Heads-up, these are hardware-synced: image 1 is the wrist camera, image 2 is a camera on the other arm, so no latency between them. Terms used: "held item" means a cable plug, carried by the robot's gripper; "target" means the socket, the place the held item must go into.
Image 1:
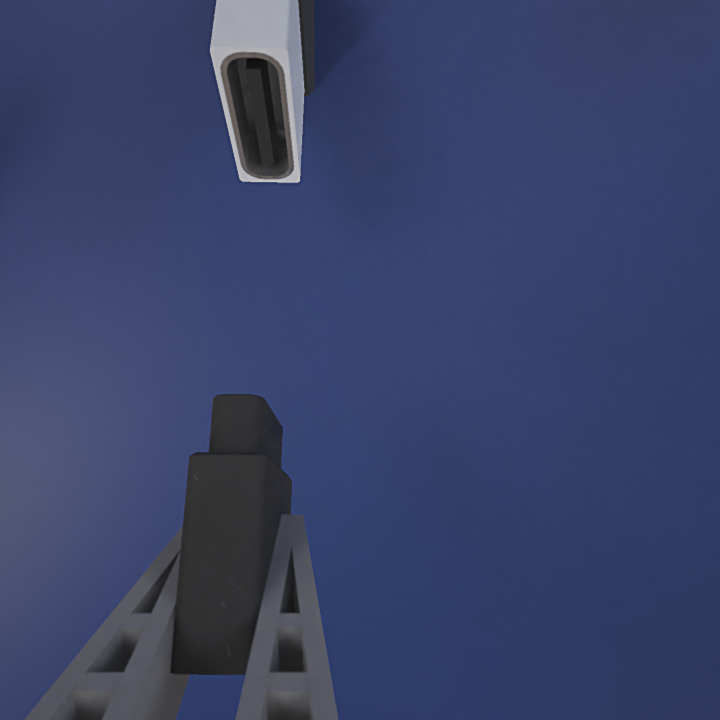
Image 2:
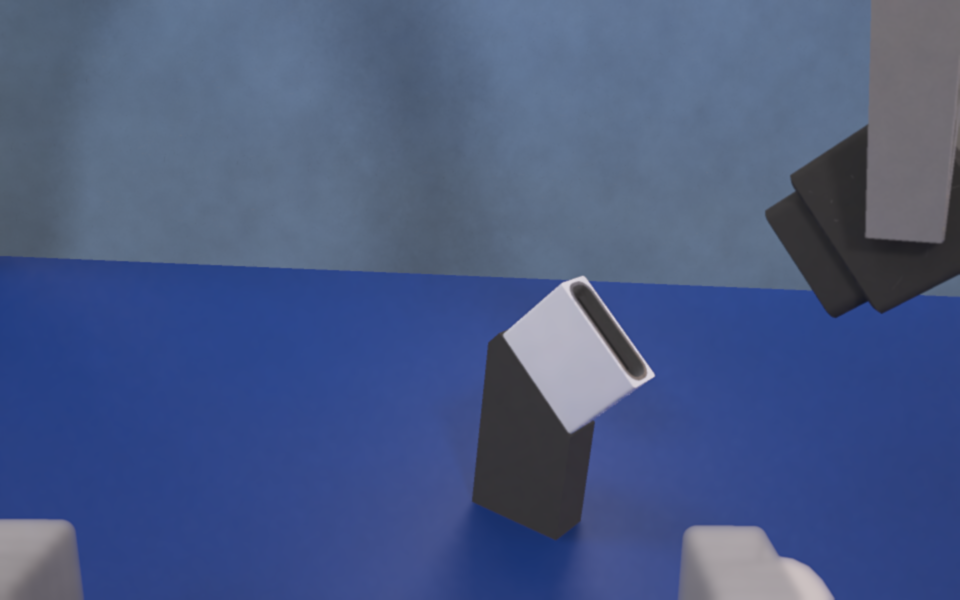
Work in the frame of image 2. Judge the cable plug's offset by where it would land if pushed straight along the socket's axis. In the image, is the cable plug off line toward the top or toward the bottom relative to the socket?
Toward the bottom
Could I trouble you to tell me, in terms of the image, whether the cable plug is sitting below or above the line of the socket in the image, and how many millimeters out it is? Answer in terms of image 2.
Below, 14.5 mm
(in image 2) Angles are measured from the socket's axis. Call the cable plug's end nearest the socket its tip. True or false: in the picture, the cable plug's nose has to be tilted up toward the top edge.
False
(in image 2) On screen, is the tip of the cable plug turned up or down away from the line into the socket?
up
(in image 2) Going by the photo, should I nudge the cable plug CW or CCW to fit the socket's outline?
Nudge it 2° CW.
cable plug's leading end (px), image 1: [251, 413]
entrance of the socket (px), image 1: [260, 123]
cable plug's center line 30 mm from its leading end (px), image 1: [240, 604]
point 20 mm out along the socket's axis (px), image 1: [253, 216]
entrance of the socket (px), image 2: [608, 329]
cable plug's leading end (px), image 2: [801, 263]
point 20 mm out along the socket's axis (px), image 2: [664, 285]
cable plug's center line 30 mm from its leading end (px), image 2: [932, 187]
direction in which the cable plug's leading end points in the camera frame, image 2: [-0.65, 0.48, 0.59]
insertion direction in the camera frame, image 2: [-0.60, 0.56, 0.57]
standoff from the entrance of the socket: 49.5 mm
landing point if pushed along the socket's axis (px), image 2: [641, 377]
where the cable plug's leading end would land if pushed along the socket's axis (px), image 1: [268, 177]
